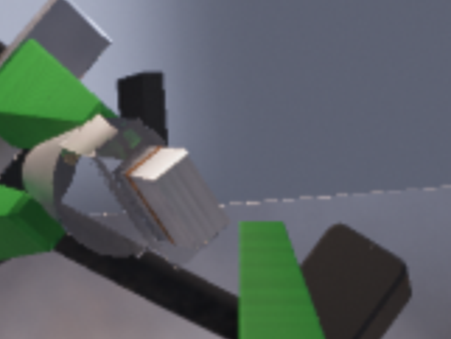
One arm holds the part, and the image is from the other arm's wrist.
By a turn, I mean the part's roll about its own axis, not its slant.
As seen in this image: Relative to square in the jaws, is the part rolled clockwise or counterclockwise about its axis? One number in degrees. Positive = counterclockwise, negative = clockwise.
-13
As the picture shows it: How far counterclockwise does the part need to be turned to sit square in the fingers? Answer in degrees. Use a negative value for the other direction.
13
